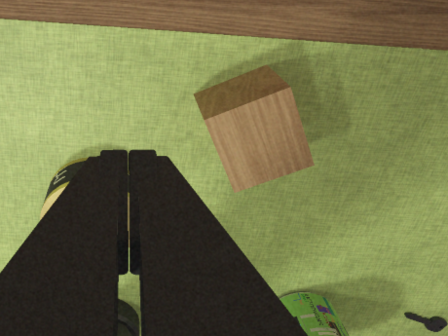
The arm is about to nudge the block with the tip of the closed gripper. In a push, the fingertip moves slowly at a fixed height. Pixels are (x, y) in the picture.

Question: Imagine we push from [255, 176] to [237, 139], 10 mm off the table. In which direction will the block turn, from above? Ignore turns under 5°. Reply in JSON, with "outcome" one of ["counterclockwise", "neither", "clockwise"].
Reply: {"outcome": "clockwise"}
